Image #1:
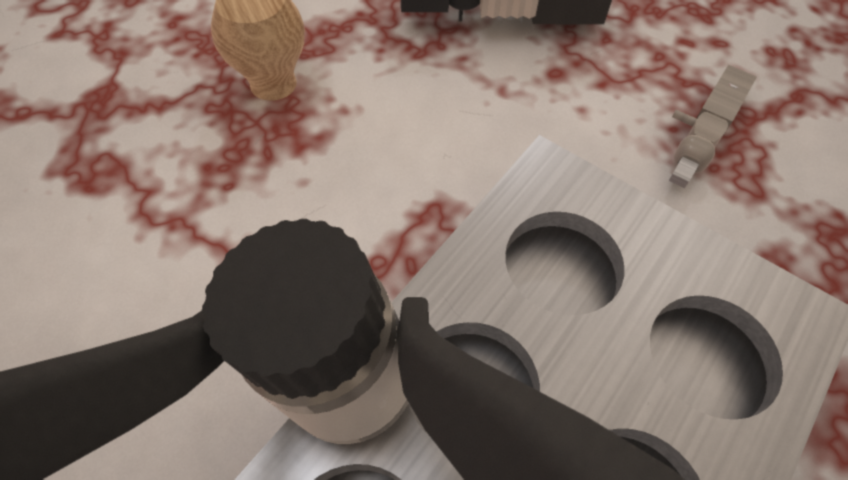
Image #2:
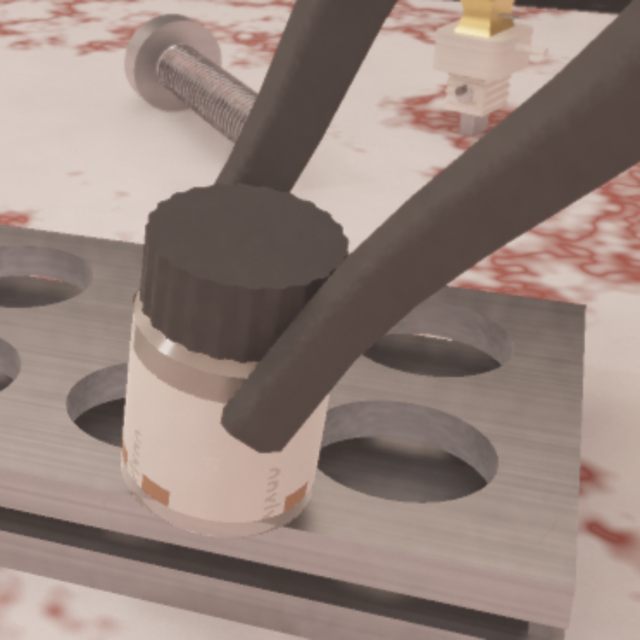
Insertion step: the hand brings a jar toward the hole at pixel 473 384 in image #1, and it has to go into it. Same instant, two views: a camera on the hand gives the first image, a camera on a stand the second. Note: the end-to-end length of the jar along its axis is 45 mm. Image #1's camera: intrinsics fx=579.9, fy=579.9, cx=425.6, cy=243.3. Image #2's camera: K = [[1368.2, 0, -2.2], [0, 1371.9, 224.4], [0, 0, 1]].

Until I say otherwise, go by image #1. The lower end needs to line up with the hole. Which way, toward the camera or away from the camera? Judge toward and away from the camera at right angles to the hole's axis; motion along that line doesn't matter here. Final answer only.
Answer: Toward
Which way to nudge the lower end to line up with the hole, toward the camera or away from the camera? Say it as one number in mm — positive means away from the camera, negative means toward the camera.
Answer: -1.1
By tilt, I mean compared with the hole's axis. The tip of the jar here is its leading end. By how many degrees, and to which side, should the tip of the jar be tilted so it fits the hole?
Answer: 8.5° to the left
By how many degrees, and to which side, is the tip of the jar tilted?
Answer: 8.5° to the right
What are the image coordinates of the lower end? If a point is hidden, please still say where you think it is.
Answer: (352, 378)
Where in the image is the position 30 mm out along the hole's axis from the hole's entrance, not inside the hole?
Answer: (486, 334)
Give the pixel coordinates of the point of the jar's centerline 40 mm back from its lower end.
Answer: (296, 304)
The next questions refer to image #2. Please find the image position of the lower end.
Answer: (215, 479)
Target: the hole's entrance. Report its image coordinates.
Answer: (154, 404)
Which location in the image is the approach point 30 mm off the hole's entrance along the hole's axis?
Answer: (157, 247)
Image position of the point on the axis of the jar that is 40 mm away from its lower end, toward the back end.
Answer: (242, 264)
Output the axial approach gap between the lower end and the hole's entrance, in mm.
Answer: 2.1 mm
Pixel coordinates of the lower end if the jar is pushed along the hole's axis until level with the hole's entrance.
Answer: (214, 490)
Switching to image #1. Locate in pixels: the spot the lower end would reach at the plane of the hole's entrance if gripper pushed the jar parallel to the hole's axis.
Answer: (353, 381)
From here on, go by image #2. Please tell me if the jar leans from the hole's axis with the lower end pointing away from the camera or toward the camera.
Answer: Away
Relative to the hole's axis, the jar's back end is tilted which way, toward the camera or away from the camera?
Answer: Toward
